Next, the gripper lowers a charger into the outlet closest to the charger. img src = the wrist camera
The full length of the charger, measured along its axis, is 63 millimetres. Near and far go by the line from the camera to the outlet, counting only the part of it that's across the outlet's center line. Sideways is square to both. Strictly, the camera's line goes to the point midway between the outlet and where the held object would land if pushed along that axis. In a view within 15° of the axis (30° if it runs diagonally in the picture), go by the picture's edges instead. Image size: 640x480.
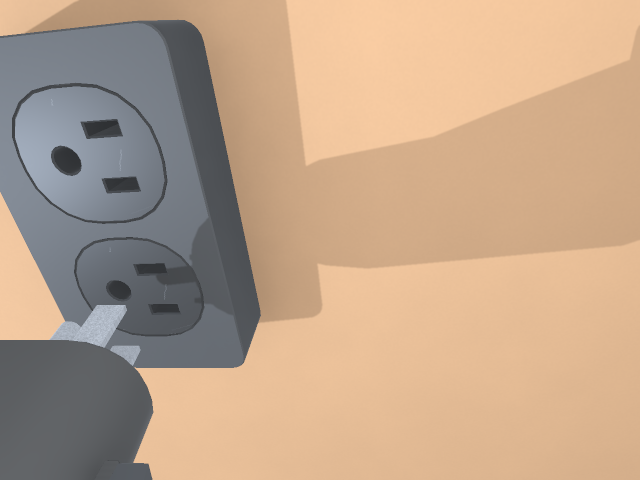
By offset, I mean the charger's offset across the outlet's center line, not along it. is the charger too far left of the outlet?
yes
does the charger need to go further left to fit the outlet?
no
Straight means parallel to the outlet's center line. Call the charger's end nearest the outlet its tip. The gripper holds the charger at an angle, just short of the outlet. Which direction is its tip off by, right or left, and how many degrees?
Left, 6 degrees
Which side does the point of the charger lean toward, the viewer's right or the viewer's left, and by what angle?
The viewer's left, 6°
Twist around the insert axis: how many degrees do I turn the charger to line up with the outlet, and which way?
6°, counterclockwise
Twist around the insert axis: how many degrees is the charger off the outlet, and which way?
6°, clockwise
